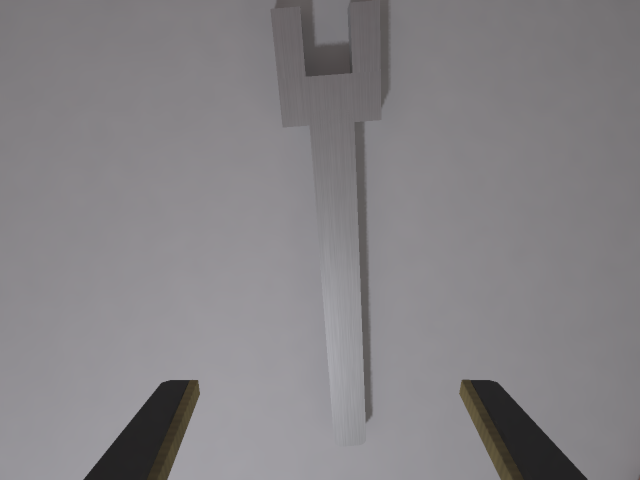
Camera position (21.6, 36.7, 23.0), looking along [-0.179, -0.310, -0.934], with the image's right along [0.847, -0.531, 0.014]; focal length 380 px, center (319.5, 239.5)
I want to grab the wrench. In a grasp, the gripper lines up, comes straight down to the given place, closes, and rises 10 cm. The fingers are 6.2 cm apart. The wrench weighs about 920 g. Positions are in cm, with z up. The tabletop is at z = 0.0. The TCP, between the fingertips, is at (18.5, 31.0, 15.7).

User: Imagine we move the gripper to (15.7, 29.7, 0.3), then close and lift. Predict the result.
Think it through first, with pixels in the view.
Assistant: Open fingertips: (246, 245) and (343, 245)
Their height above the table: 0.3 cm
Way in: a finger hits the wrench at (347, 255).
Answer: A finger hits the wrench on the way in.

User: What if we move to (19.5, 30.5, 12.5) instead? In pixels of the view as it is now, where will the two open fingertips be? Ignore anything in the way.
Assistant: (265, 310) and (460, 311)

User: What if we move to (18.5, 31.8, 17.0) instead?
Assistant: (158, 408) and (467, 408)

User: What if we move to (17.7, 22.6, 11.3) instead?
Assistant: (342, 452) and (489, 451)
